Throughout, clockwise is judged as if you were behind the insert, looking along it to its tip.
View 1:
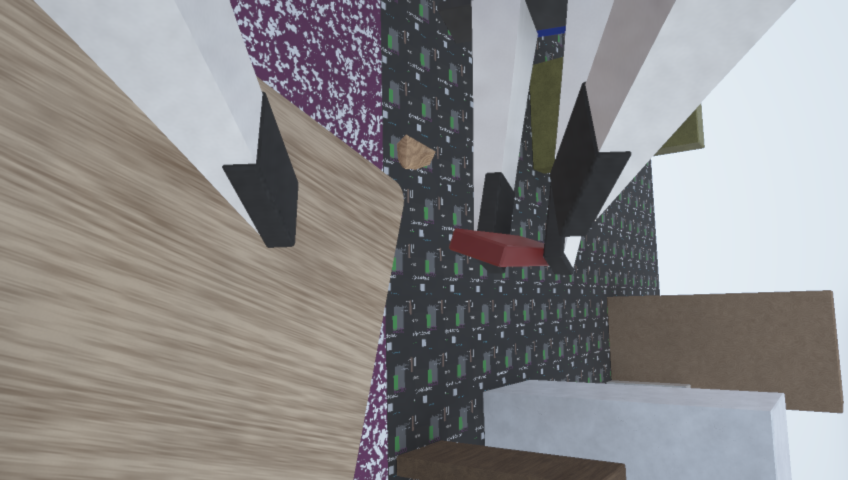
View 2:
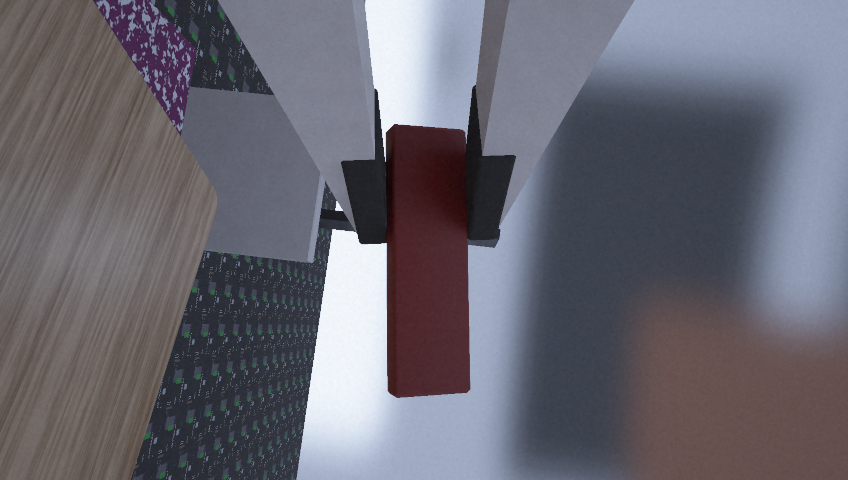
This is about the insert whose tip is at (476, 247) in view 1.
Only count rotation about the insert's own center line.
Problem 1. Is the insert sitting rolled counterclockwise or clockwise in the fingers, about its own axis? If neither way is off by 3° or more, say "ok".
Counterclockwise

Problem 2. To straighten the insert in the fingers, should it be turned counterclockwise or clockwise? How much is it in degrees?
Clockwise, 18°
